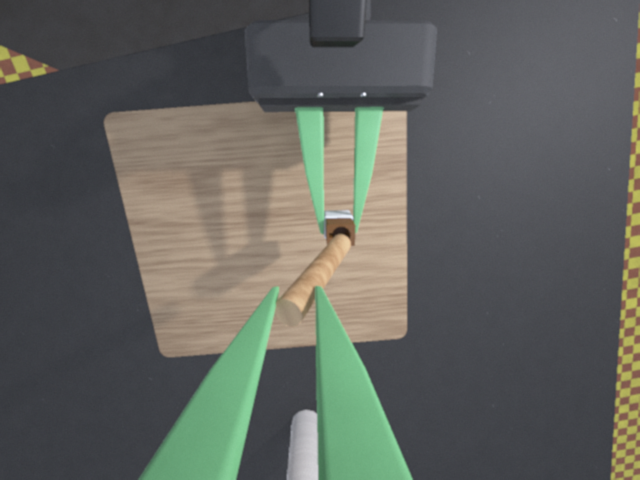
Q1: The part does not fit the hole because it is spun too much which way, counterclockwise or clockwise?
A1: counterclockwise

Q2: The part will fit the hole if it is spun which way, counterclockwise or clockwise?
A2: clockwise

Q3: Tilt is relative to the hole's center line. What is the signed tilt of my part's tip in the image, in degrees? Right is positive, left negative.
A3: 21°

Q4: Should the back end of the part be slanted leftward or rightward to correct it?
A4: It should be slanted rightward.

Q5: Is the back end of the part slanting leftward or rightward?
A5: It slants leftward.

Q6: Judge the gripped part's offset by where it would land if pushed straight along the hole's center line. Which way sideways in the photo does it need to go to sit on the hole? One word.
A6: right
